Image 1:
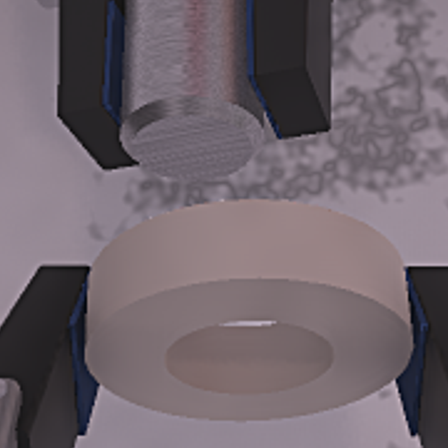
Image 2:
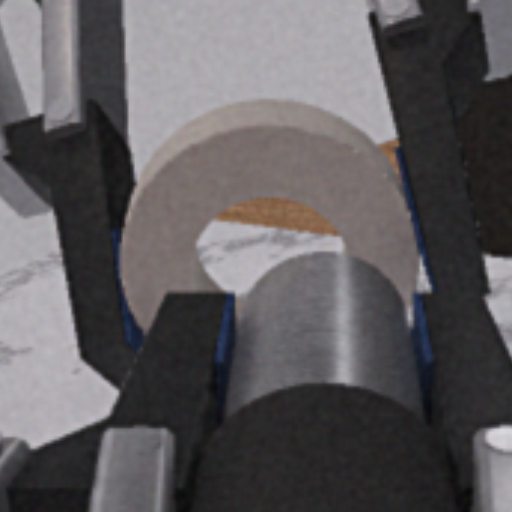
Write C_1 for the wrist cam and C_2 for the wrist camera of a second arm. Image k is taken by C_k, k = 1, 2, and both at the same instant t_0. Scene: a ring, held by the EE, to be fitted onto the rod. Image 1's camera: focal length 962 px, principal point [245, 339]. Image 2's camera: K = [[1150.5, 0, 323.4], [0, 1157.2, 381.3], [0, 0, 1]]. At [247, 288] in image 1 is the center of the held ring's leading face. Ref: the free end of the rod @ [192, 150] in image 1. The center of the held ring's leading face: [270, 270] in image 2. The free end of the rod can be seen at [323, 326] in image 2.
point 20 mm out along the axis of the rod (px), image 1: [191, 262]
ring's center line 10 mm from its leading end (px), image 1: [249, 348]
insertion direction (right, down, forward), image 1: [-0.01, -0.93, 0.37]
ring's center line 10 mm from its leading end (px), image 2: [270, 243]
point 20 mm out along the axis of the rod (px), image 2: [323, 272]
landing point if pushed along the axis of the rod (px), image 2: [263, 337]
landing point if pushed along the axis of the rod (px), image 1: [245, 146]

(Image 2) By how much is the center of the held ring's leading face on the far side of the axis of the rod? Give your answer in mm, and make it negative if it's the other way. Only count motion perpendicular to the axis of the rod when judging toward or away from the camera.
+2.2

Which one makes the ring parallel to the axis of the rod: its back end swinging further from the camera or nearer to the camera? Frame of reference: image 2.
further

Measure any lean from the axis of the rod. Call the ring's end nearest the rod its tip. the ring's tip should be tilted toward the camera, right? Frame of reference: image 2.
yes

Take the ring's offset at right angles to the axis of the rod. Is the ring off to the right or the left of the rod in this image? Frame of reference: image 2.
The left
